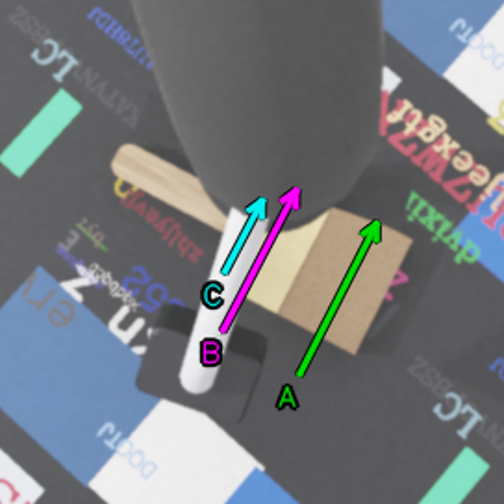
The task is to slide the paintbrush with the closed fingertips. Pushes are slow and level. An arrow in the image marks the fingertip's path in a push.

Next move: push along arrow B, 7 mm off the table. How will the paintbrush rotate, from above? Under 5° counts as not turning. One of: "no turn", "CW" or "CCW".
CW
